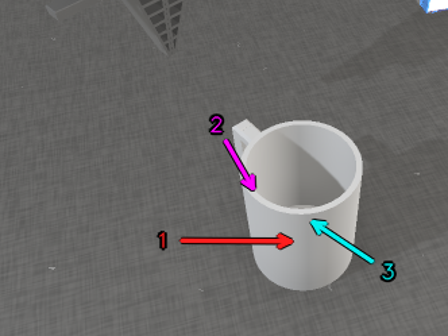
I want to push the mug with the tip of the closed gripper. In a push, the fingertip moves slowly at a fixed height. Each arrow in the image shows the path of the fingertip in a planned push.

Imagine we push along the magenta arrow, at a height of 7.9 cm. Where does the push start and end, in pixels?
From (226, 141) to (253, 188)

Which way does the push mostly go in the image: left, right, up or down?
down

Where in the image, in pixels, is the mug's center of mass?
(295, 207)

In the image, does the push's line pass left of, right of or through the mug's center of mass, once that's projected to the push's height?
Left of it

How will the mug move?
It slides, and turns counterclockwise by about 30° (seen from above).
